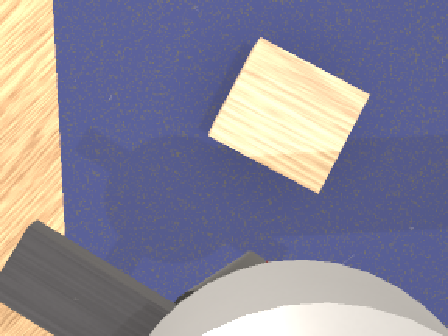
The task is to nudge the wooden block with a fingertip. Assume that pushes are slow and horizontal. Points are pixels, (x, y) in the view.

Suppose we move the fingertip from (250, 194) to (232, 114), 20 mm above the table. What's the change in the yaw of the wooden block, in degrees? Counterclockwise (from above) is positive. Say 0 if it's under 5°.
-22
